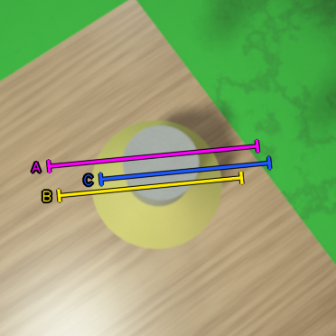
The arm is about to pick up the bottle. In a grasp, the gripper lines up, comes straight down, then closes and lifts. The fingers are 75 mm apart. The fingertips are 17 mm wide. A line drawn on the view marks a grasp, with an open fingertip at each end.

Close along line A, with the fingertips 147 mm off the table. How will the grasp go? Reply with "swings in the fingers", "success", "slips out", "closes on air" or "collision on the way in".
closes on air
